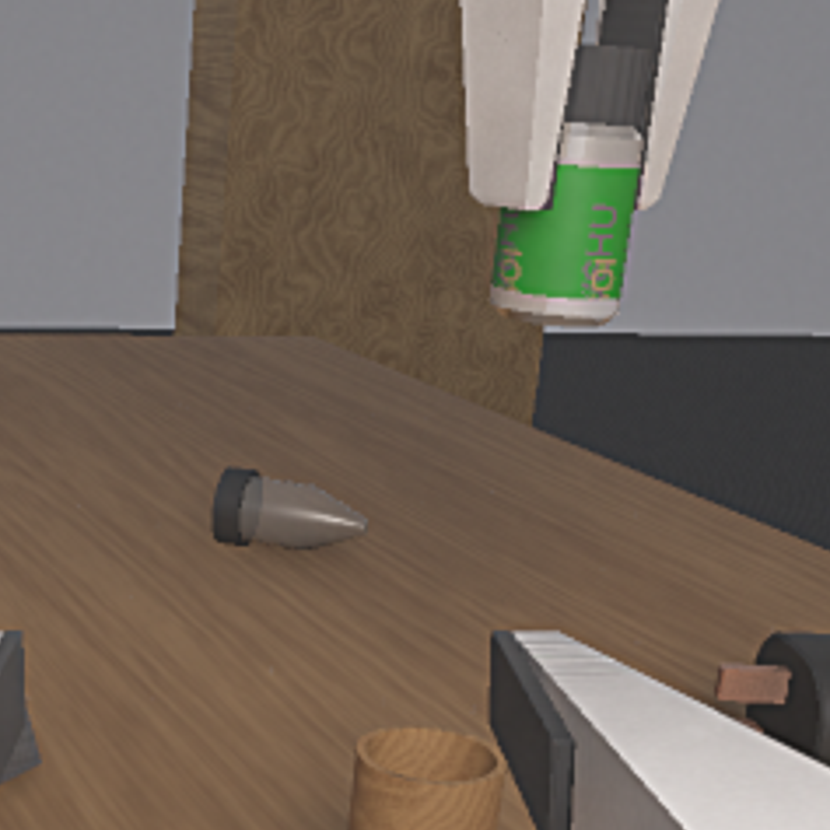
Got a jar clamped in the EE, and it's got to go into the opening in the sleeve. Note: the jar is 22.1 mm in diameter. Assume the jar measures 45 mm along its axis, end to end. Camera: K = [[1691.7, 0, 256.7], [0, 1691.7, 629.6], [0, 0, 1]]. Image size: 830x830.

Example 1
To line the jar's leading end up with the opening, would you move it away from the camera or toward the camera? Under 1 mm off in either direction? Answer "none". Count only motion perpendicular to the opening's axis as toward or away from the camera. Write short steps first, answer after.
Bottom at (551, 318), opening at (431, 754)
Gap along the axis ≈ 77.1 mm
Pushed straight in, it lands at (497, 731)
Its miss has a component of 31.2 px away from the camera
Scale that way ≈ 2.03 px/mm
Offset = 31.2 / 2.03 = 15.4 mm
Answer: Toward

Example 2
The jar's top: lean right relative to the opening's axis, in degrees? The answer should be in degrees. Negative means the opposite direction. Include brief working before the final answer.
Bottom at (551, 318)
30 mm back along its center line: (575, 138)
If it were straight, that would be at (575, 138)
The difference has a component of 0.0 px right
At about 6.06 px/mm, that's 0.0 / 6.06 = 0.0 mm
Its top leans asin(0.0 / 30) = 0° that way
Answer: 0

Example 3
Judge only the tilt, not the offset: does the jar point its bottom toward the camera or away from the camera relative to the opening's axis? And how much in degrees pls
0 degrees

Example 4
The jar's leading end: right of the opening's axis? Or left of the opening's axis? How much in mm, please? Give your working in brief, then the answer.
Bottom at (551, 318), opening at (431, 754)
Gap along the axis ≈ 77.1 mm
Pushed straight in, it lands at (497, 731)
Its miss has a component of 63.0 px right
Scale that way ≈ 5.5 px/mm
Offset = 63.0 / 5.5 = 11.5 mm
Answer: Right, 11.5 mm
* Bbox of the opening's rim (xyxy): [365, 728, 497, 781]
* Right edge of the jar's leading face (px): (604, 323)
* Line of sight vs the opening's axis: 68 degrees
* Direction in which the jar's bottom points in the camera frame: [-0.08, 0.94, 0.32]
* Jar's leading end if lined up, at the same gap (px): (482, 324)
